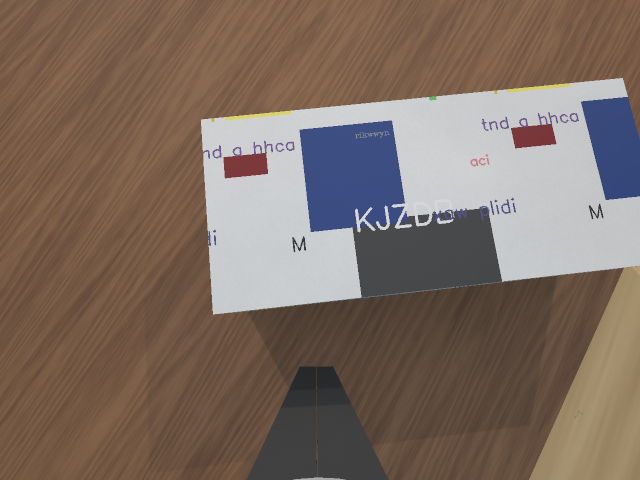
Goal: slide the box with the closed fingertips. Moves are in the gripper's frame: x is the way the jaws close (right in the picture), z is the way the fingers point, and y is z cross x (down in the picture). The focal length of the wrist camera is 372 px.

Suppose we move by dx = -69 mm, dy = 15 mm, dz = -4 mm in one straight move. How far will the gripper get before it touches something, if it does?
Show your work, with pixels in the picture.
Path of the gripper's tip: (316, 373) to (139, 414)
Height above the table: 14 mm to 10 mm
Nothing is in the way.
Answer: All the way

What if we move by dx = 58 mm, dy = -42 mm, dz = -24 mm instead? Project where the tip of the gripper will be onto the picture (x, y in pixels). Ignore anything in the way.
(516, 310)

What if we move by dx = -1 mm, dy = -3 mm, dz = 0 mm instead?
(312, 368)

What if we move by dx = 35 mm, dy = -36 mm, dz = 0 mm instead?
(415, 291)

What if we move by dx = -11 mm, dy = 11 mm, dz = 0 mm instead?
(288, 395)
